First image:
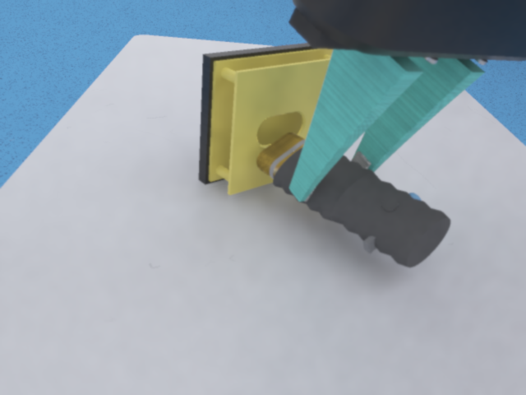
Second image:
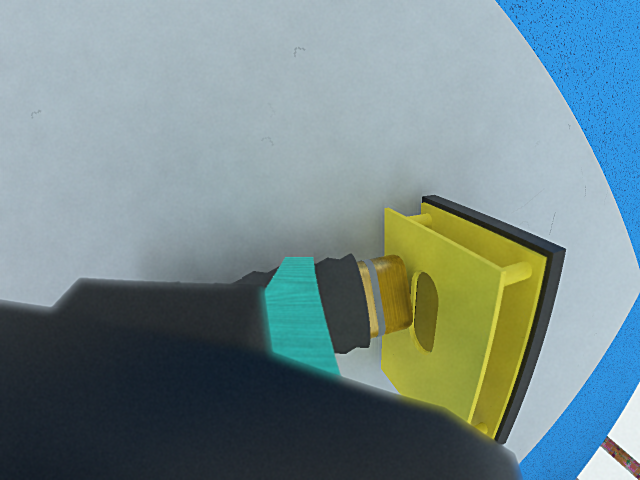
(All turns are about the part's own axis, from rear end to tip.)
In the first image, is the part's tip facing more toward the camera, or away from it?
Away
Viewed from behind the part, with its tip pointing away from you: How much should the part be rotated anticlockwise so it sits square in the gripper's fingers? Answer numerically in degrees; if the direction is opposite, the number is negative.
-30
